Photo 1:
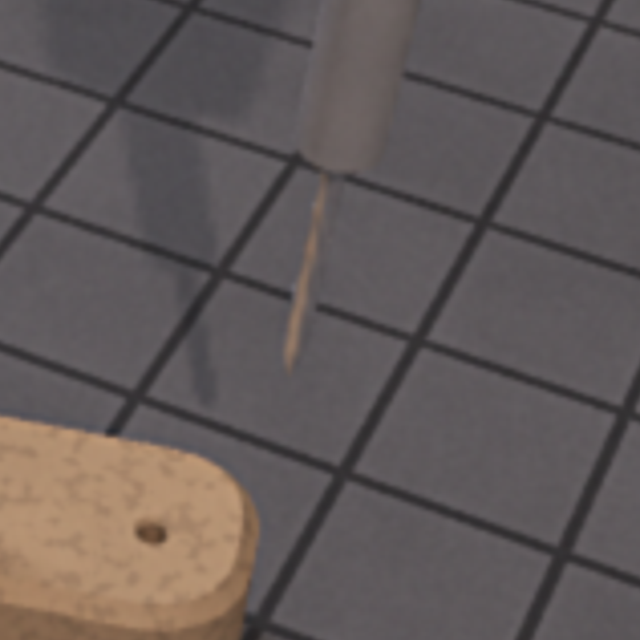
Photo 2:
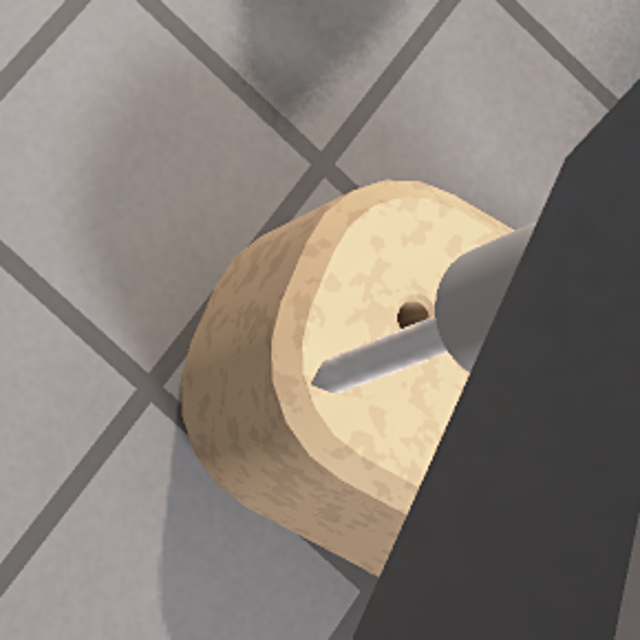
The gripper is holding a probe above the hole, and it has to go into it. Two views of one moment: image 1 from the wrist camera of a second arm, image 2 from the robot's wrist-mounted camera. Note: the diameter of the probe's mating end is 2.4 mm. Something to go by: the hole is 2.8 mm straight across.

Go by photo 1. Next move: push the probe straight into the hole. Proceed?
No. Shift the probe 10.4 mm left and 12.2 mm toward the camera. Then push it straight in.
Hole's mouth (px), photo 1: [153, 530]
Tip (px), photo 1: [288, 375]
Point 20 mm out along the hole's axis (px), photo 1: [173, 379]
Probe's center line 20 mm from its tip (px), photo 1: [324, 212]
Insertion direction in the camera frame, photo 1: [-0.03, 0.73, 0.68]
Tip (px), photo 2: [313, 383]
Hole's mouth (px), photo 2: [416, 318]
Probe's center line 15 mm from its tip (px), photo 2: [405, 348]
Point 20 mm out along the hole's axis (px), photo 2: [547, 267]
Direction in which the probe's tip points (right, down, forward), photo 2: [-0.47, 0.33, 0.82]
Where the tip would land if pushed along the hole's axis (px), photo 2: [245, 408]
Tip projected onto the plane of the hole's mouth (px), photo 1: [272, 460]
